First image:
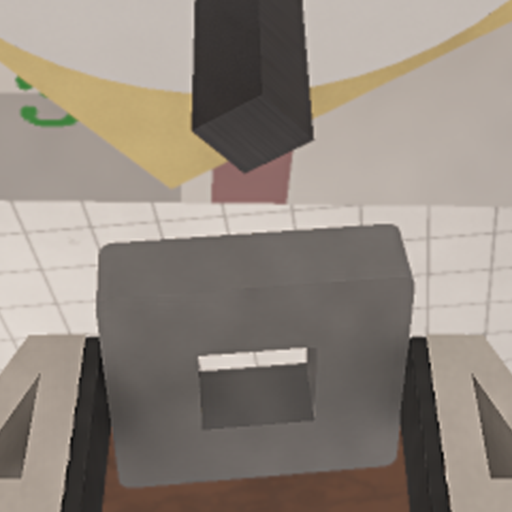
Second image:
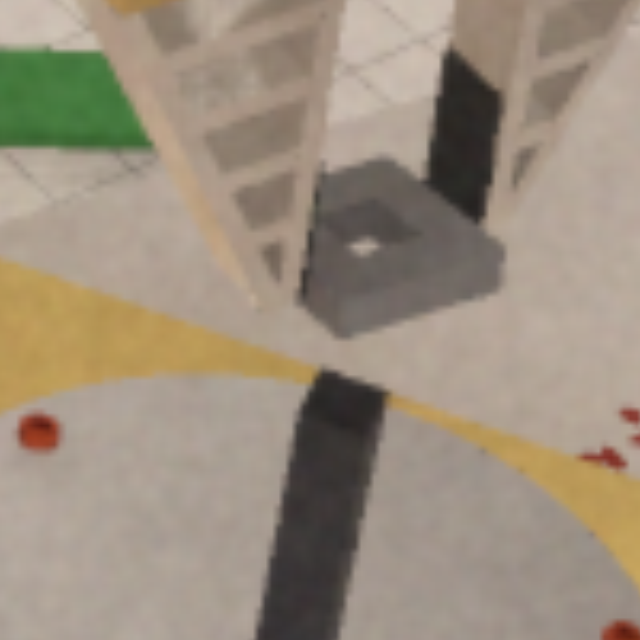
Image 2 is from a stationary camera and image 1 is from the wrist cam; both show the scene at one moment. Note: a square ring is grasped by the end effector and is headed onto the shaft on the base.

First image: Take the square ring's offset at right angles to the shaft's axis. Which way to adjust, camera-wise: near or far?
Far.
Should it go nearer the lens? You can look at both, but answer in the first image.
No
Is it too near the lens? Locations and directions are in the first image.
Yes
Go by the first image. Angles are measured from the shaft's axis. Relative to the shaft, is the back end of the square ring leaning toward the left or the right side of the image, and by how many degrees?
Toward the right side, 4 degrees
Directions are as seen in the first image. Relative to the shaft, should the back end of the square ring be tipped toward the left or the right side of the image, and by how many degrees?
Toward the left side, 4 degrees
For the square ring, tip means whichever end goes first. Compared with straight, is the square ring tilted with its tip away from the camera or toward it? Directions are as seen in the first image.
It's tilted with its tip away from the camera.
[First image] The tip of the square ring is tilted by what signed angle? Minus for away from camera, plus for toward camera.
-10°
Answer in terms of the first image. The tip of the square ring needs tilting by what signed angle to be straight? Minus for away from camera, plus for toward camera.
+10°
